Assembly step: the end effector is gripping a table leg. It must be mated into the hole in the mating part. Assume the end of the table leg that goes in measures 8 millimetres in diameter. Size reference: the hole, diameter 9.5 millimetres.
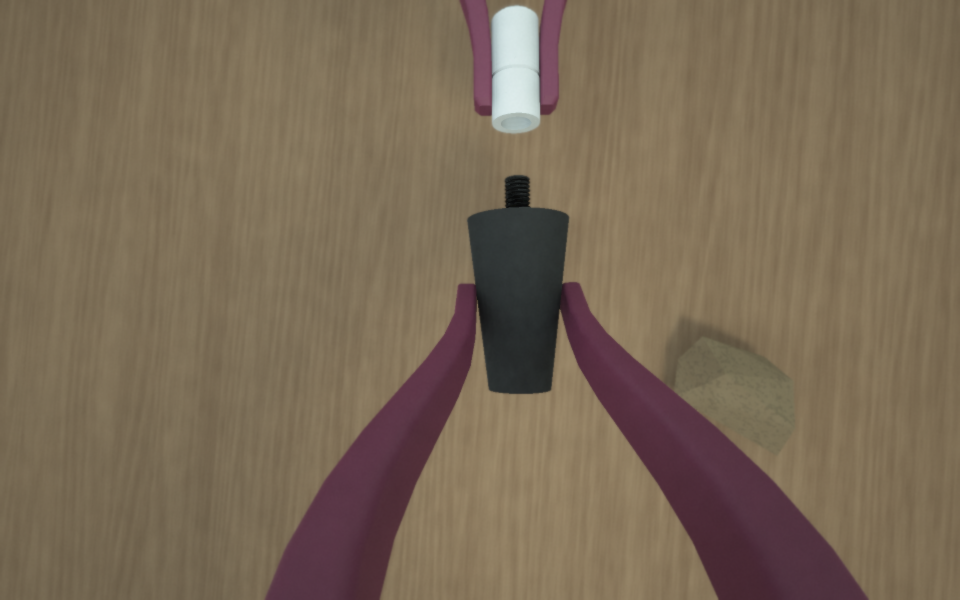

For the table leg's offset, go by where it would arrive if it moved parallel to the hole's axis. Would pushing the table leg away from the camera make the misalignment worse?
No
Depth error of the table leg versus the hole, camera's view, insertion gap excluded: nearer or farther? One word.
nearer
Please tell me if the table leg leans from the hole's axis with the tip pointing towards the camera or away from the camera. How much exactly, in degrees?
0.0°
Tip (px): (517, 178)
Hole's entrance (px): (516, 123)
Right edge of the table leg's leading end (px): (529, 178)
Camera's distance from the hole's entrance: 15.5 cm
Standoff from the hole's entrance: 17.9 mm
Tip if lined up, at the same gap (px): (516, 180)
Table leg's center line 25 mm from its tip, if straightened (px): (518, 259)
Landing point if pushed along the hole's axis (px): (516, 121)
